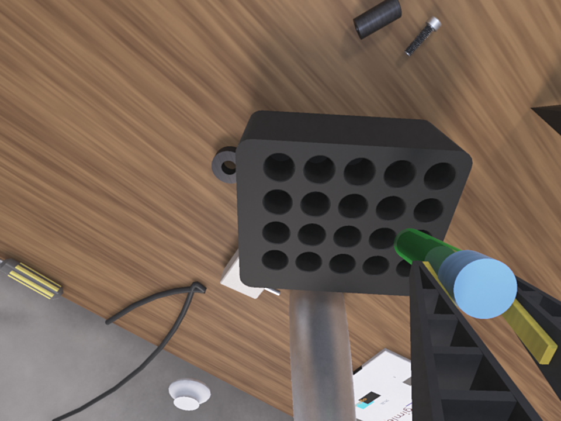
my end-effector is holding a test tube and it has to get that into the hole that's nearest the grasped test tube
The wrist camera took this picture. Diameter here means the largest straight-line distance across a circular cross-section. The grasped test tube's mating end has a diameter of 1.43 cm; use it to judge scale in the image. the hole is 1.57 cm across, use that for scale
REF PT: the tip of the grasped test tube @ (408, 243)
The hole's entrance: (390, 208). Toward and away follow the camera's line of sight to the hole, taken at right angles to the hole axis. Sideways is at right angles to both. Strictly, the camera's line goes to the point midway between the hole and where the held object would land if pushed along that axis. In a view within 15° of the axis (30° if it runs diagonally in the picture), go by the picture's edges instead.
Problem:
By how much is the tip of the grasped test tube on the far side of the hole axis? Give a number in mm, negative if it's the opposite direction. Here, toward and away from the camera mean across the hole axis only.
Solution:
0.6
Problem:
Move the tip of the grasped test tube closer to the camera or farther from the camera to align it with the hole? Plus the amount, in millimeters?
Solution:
0.6 mm closer
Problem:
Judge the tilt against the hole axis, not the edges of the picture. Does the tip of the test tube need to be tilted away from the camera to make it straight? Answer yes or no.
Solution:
no
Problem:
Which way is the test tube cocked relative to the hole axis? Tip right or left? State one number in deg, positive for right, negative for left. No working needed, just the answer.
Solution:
-12
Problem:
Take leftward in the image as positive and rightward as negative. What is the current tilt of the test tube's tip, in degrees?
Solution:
12°
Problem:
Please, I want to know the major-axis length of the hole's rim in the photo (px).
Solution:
30
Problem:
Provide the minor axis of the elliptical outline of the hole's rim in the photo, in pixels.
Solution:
23
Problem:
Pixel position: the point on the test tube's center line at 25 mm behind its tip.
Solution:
(431, 256)
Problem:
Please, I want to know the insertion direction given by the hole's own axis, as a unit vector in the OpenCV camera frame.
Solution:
[0.03, -0.52, 0.85]
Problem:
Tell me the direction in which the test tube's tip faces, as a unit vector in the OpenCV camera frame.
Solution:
[0.03, -0.09, 0.99]
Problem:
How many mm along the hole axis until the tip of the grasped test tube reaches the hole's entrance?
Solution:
29.8 mm
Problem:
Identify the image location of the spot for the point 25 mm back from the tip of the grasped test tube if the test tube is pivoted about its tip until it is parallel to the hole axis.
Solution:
(427, 281)
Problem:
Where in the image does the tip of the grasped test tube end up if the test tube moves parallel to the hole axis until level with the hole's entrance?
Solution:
(392, 209)
